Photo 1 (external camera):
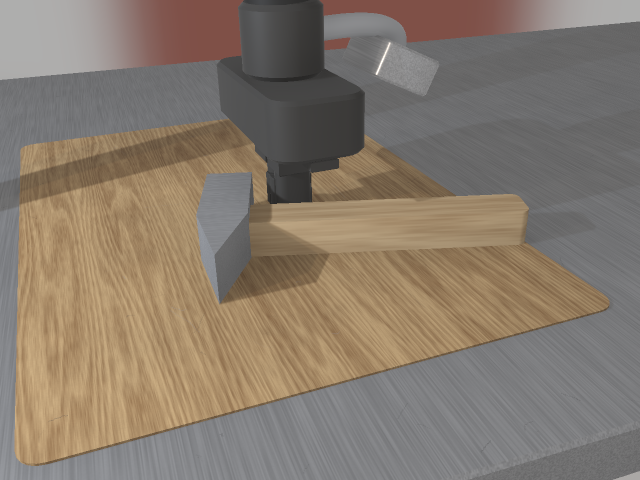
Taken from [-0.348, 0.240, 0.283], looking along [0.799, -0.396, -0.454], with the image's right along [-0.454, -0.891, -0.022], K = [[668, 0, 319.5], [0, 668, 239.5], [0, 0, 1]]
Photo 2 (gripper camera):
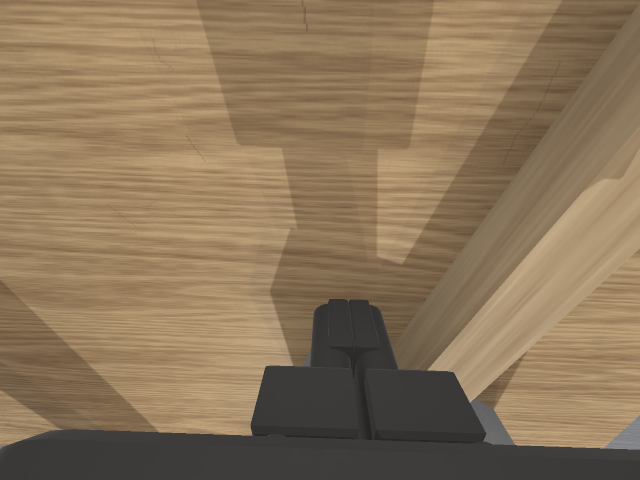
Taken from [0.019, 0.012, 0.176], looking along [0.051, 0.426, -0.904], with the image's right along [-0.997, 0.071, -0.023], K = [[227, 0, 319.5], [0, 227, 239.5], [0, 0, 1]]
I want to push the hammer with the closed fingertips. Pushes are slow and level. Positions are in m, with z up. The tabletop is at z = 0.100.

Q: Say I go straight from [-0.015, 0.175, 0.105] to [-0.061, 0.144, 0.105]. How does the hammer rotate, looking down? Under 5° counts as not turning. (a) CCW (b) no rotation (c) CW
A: a
